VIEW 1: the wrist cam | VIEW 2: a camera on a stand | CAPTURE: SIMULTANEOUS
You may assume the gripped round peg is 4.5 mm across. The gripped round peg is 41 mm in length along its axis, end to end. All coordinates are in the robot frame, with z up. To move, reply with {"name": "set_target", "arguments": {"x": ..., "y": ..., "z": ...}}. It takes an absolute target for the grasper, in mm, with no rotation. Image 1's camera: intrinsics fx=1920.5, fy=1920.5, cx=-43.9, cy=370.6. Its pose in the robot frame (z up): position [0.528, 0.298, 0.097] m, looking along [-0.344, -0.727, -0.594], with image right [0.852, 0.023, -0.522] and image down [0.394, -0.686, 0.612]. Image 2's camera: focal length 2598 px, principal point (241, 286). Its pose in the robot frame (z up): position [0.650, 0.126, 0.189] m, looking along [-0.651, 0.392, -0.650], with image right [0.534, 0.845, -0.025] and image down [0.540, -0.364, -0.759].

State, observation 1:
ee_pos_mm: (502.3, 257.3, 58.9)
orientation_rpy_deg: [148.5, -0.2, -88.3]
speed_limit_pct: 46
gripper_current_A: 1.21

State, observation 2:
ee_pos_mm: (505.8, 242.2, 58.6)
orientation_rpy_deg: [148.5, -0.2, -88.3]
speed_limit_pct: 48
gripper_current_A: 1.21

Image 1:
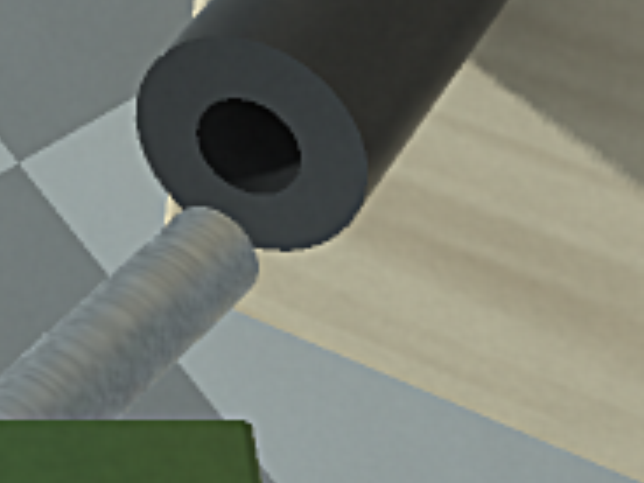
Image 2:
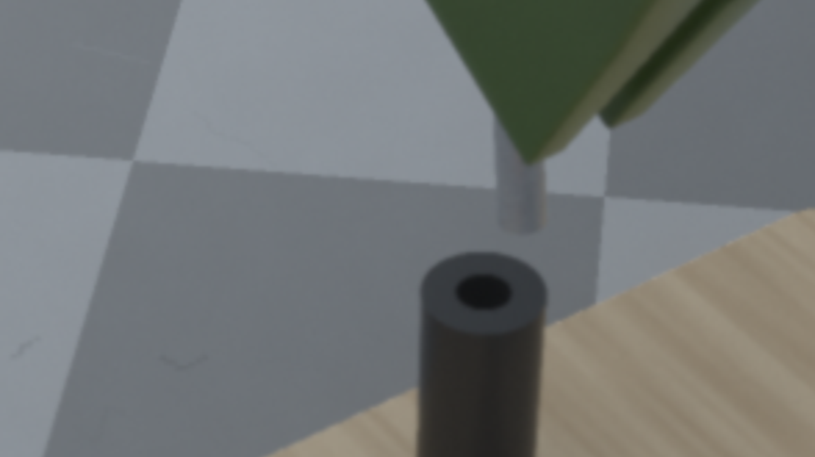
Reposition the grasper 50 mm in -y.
{"name": "set_target", "arguments": {"x": 505.8, "y": 192.2, "z": 58.6}}

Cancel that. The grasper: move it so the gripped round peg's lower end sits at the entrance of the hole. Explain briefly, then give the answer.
Now at (505.8, 242.2, 58.6)
Move by (-2.6, -2.0, -9.4)
x: 505.8 - 2.6 = 503.2
y: 242.2 - 2.0 = 240.2
z: 58.6 - 9.4 = 49.2
So: {"name": "set_target", "arguments": {"x": 503.2, "y": 240.2, "z": 49.2}}

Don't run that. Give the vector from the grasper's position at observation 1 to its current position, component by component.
(3.5, -15.1, -0.3)
